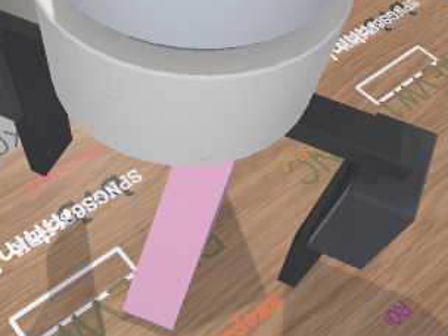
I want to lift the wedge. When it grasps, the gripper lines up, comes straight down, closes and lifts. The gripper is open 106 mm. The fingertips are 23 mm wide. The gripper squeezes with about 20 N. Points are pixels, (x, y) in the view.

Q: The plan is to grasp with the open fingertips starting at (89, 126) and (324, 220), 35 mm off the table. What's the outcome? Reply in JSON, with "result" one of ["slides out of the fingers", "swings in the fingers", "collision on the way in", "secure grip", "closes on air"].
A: {"result": "secure grip"}
